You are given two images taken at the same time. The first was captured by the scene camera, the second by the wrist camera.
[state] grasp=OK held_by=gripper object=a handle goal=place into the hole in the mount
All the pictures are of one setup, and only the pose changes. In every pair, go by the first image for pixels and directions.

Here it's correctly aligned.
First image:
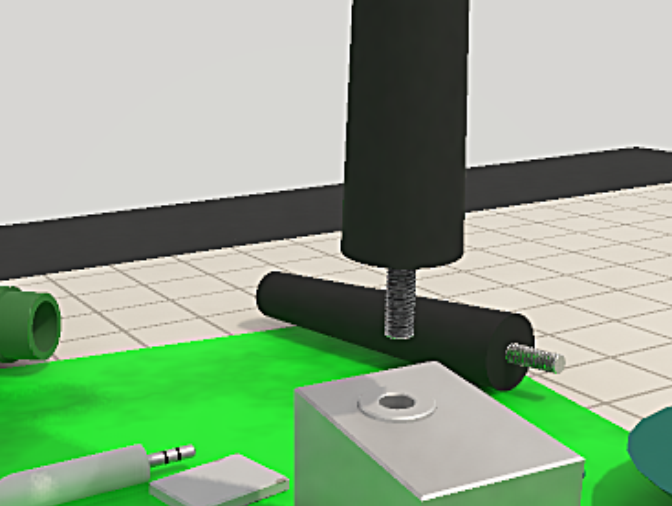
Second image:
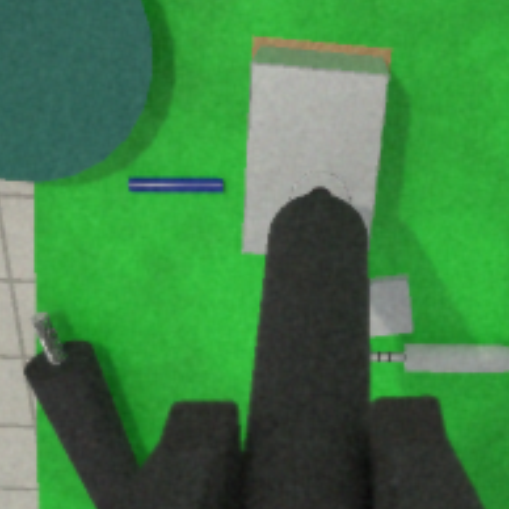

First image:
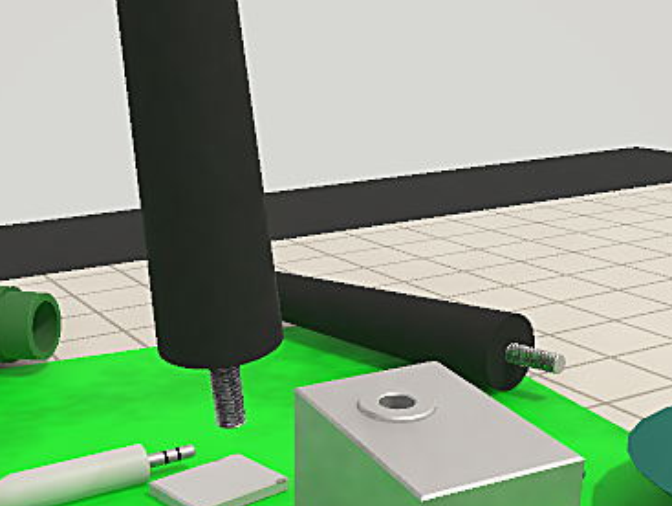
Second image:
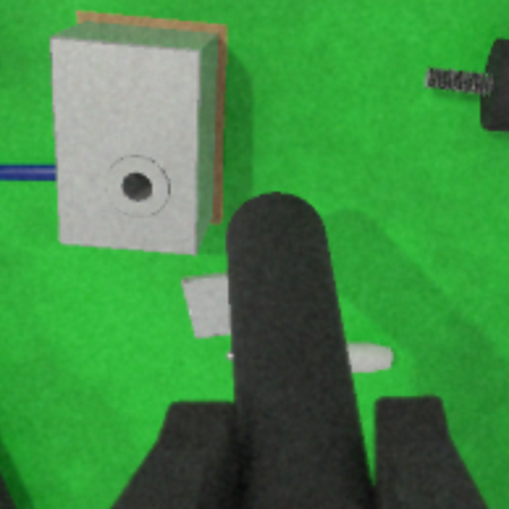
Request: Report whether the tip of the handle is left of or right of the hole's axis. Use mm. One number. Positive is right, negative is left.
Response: -32.8
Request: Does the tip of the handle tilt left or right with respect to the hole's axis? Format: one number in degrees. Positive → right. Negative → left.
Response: 5
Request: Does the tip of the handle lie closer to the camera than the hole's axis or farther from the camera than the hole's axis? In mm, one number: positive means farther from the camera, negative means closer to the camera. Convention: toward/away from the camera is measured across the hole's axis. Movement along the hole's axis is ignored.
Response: -11.3
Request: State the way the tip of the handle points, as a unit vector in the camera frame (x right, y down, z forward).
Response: [0.08, 0.91, 0.41]
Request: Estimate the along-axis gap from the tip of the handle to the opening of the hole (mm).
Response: 0.4 mm

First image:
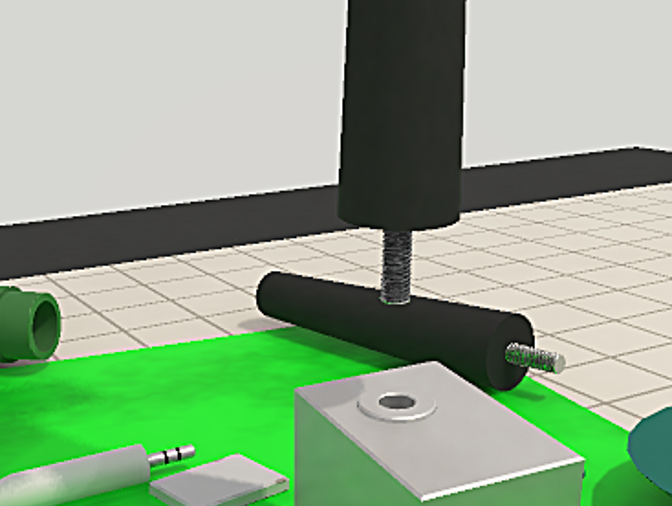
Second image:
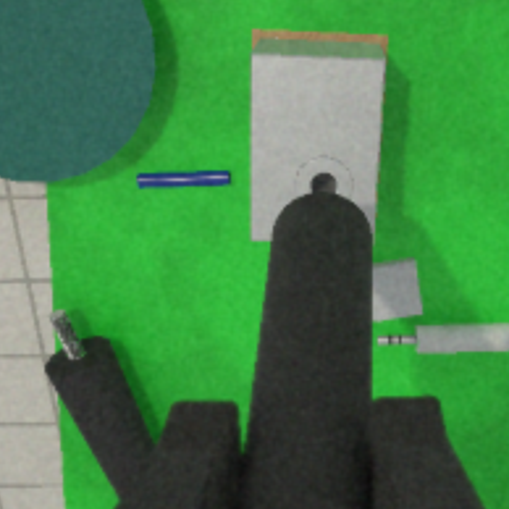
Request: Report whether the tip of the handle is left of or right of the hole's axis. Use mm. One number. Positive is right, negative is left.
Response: -1.0
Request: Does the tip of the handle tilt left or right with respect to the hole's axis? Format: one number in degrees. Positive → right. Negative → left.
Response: 0
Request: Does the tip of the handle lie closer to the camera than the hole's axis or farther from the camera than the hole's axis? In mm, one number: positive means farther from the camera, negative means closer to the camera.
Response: 1.4
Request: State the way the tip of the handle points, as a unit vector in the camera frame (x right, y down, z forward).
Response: [-0.01, 0.93, 0.36]
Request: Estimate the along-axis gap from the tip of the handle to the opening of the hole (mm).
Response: 21.2 mm

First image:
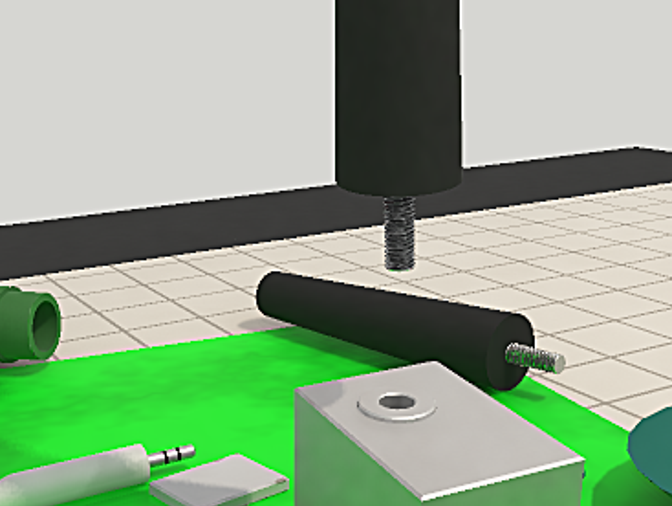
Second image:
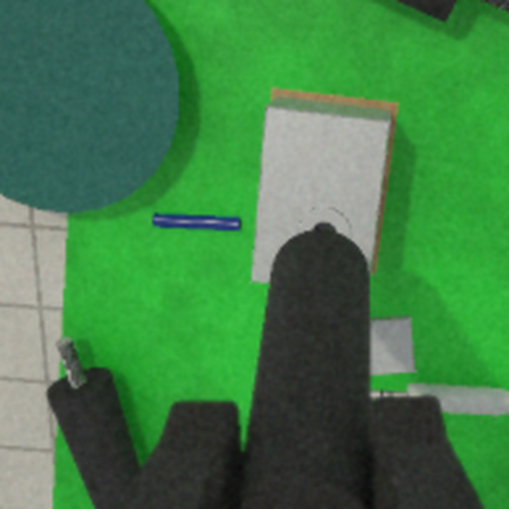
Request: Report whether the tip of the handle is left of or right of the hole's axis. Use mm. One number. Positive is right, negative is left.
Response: -0.3
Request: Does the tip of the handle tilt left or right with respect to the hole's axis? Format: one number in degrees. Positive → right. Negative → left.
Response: 2
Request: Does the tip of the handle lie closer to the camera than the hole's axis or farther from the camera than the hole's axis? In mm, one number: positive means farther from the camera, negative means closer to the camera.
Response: -1.5
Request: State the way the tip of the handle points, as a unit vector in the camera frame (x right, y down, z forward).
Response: [0.04, 0.92, 0.39]
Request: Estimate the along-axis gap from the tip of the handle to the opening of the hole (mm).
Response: 29.0 mm

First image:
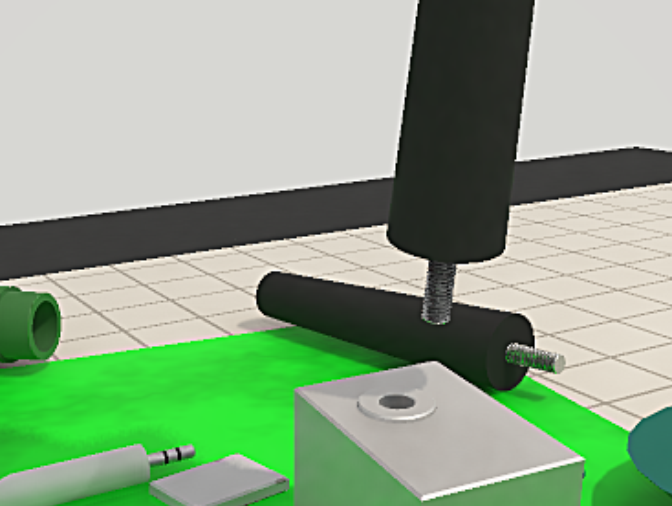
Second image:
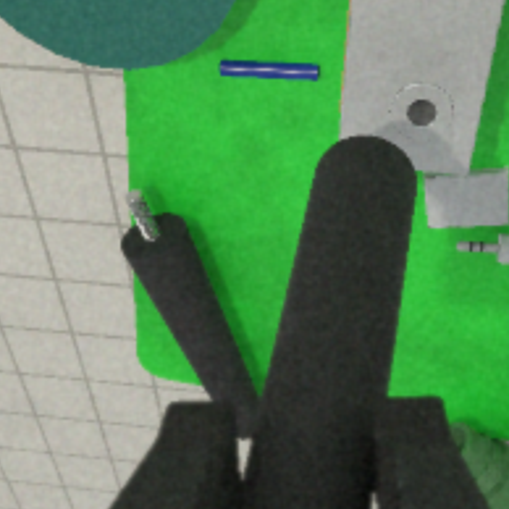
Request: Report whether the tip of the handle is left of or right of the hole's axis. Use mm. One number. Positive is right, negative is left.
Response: 7.2
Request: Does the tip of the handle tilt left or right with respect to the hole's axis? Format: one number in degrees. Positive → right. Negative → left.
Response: -4
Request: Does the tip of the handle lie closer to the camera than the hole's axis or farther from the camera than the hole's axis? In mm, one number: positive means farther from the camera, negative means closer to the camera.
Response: 9.9
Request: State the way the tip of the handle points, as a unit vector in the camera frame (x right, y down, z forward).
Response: [-0.07, 0.89, 0.45]
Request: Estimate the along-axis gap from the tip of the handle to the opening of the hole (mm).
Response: 14.5 mm

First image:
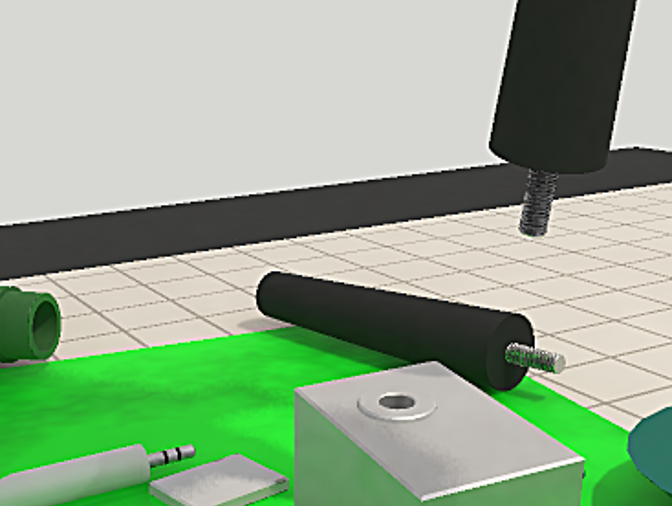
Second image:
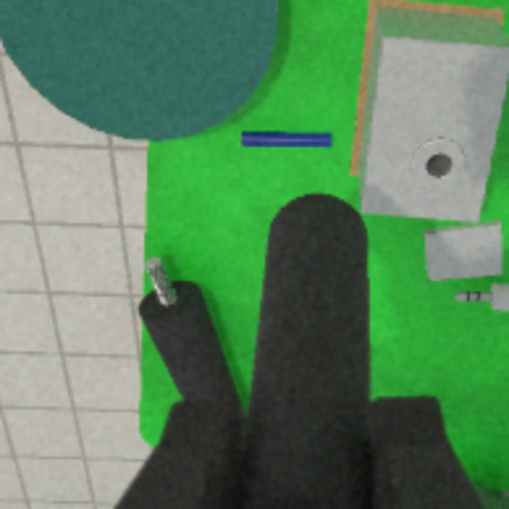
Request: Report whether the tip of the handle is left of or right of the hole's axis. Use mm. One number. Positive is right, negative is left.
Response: 25.6
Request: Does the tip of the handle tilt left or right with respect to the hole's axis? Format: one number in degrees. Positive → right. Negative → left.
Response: -6
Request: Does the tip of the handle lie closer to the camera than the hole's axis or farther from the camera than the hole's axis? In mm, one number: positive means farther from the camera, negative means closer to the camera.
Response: 22.1
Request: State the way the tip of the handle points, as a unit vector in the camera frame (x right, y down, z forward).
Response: [-0.08, 0.87, 0.48]
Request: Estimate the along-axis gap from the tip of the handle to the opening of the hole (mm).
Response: 30.4 mm
